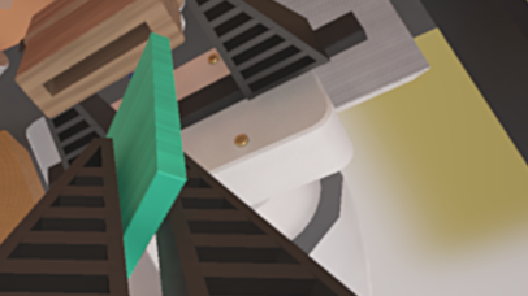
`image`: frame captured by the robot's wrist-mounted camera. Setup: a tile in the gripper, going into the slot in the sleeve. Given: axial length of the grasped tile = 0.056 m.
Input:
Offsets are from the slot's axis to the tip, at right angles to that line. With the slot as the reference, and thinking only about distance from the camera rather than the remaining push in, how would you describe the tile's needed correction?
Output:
Closer to the camera
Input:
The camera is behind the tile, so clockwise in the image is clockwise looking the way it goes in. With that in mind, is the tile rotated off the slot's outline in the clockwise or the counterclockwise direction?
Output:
It's rotated off in the counterclockwise direction.
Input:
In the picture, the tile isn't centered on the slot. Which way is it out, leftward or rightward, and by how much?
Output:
Rightward, 10.7 mm
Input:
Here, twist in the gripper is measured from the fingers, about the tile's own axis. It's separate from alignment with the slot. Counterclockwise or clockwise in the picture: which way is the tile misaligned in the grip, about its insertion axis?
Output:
clockwise
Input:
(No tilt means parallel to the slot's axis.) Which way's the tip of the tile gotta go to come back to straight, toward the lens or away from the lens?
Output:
Toward
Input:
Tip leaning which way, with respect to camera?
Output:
Away from the camera.
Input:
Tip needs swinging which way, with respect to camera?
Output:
Toward the camera.
